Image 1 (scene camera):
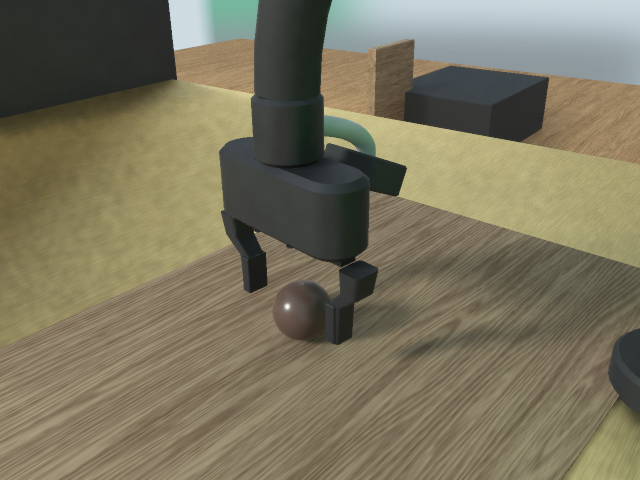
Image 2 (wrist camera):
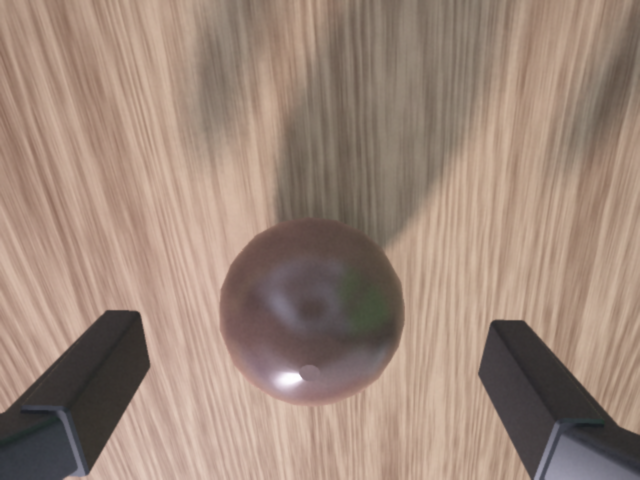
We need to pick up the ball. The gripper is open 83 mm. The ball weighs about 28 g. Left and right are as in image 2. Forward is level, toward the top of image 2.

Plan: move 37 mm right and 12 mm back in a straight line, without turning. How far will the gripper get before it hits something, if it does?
About 22 mm
